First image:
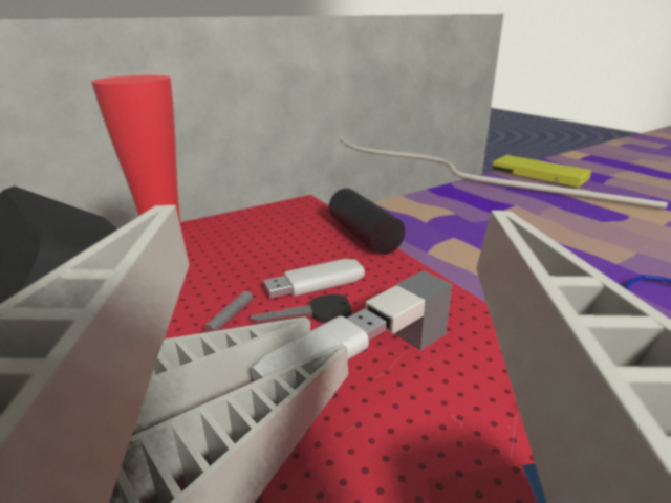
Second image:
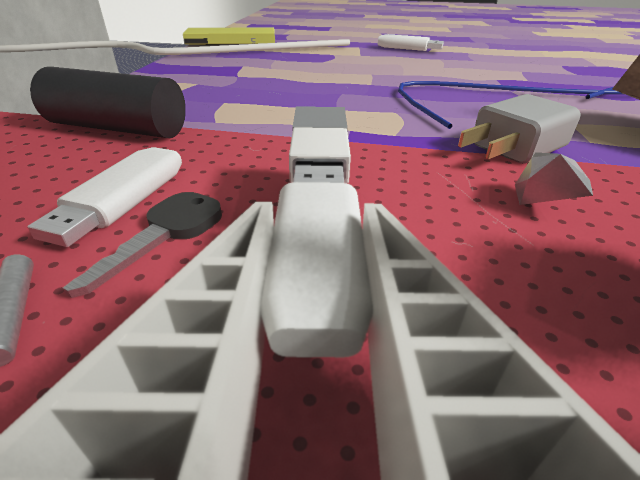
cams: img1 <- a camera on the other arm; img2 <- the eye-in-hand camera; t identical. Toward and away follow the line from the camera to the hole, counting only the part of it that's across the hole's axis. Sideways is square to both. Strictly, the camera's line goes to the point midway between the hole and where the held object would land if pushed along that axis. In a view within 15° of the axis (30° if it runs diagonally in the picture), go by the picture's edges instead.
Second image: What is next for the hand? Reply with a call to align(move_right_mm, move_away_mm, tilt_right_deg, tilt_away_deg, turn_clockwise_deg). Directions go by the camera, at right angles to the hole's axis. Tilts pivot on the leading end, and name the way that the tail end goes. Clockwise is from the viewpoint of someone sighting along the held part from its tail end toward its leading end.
align(0.1, 0.0, 0, 0, 0)

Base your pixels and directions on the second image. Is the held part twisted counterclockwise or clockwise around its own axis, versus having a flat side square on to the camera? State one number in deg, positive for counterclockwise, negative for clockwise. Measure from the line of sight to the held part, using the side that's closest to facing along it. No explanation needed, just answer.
0
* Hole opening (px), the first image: (379, 317)
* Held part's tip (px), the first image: (375, 319)
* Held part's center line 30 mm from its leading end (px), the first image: (316, 352)
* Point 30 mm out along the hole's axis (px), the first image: (320, 349)
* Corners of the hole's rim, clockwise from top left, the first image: (368, 305), (390, 319), (390, 329), (368, 315)
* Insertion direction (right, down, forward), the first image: [0.76, -0.31, 0.58]
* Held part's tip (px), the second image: (318, 173)
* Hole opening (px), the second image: (319, 169)
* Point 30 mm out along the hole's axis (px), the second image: (318, 239)
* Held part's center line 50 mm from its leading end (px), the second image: (316, 326)
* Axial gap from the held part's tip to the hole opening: 1.9 mm
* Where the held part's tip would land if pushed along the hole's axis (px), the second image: (318, 170)
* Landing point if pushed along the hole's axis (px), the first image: (378, 317)
